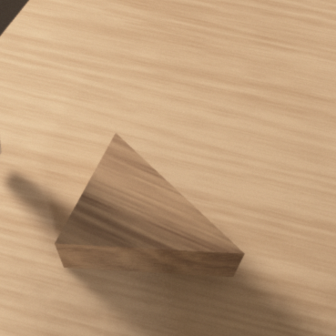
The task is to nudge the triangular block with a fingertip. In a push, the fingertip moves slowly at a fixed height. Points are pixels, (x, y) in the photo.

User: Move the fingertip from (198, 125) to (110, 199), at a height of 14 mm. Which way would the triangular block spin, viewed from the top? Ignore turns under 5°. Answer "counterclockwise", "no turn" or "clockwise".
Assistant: counterclockwise
